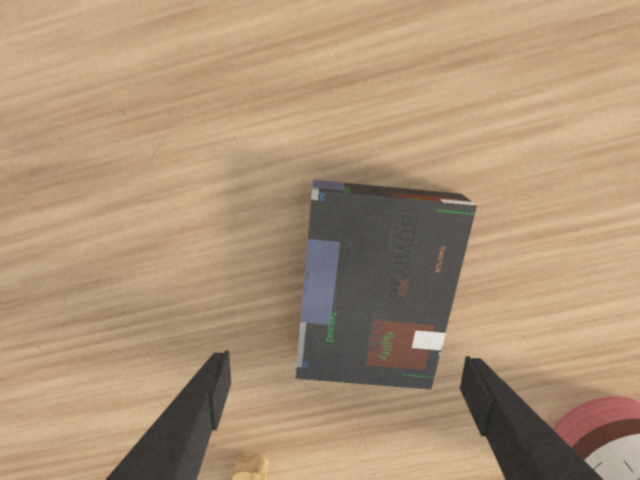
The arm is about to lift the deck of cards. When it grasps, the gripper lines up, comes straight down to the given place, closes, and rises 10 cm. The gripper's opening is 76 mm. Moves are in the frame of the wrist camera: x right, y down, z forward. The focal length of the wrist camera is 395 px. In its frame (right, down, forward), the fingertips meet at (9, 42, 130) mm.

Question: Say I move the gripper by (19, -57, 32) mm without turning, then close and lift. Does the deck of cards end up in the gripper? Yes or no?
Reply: Yes

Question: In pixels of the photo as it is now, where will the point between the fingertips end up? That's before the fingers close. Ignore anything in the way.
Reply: (388, 203)

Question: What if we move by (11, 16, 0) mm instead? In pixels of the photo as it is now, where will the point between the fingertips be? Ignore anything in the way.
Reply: (378, 416)

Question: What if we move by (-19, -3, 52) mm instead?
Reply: (298, 326)

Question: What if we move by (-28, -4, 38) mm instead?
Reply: (275, 329)

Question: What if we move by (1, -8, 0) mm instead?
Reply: (349, 345)

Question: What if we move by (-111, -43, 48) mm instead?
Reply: (93, 239)

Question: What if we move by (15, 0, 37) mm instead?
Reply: (376, 340)

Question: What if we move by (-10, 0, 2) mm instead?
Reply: (317, 367)
